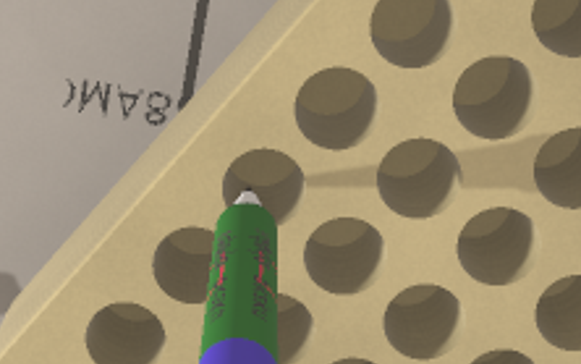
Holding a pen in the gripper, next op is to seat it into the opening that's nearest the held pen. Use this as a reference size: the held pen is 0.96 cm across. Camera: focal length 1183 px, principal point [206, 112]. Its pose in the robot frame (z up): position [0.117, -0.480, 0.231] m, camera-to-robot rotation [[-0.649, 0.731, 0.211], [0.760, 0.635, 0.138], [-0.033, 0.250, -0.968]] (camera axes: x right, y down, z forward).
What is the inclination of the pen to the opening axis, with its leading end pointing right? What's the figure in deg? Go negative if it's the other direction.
1
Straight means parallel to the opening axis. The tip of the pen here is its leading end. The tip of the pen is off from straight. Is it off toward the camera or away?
toward
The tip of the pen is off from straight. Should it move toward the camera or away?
away
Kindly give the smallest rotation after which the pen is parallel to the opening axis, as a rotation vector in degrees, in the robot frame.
[0, -2, 0]
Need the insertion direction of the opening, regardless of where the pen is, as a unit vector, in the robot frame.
[0.00, 0.00, -1.00]
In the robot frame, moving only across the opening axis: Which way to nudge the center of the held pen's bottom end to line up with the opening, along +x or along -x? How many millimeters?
-x, 1 mm
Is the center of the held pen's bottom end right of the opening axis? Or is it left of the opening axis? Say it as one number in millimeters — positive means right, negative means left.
-3
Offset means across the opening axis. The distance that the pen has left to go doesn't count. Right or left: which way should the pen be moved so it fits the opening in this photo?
right
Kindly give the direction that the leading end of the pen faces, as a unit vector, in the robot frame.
[-0.04, -0.01, -1.00]
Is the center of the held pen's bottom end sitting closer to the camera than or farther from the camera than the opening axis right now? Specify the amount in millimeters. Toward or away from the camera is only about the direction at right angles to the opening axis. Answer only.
Closer, 1 mm
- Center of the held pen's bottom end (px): [248, 189]
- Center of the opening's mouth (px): [264, 188]
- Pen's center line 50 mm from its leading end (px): [240, 322]
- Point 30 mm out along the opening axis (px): [266, 252]
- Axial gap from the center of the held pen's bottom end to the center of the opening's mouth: 2 mm
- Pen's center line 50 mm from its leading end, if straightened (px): [249, 309]
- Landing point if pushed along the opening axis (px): [248, 186]
